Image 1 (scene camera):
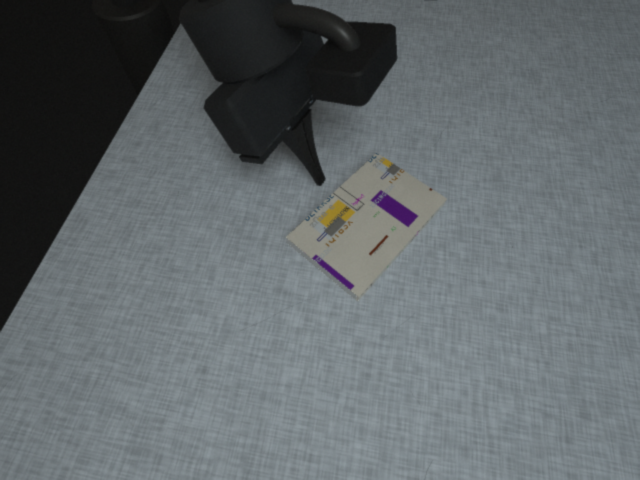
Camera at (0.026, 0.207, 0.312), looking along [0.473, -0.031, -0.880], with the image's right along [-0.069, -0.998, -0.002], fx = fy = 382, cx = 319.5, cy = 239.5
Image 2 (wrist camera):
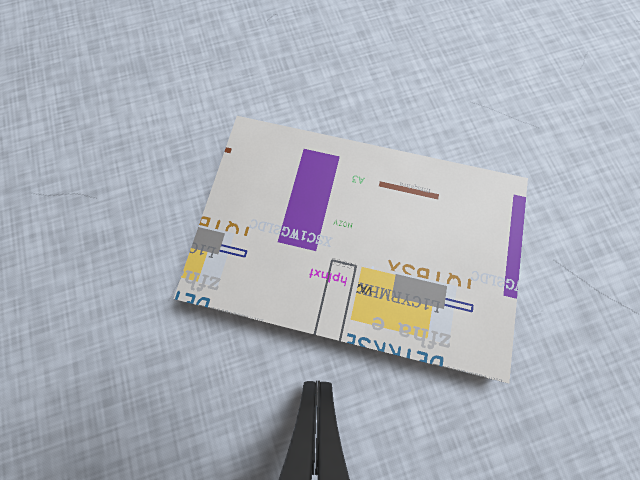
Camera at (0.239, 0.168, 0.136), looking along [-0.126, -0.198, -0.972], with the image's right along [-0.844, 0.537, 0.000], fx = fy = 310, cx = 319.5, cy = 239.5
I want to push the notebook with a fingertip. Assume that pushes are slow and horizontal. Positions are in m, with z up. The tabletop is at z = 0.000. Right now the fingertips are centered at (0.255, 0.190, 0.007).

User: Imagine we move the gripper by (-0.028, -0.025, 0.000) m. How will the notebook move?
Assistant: It slides along with almost no turn.

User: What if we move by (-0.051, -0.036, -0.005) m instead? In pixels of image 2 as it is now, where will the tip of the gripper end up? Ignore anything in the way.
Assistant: (371, 241)

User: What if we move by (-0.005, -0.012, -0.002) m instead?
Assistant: (310, 350)
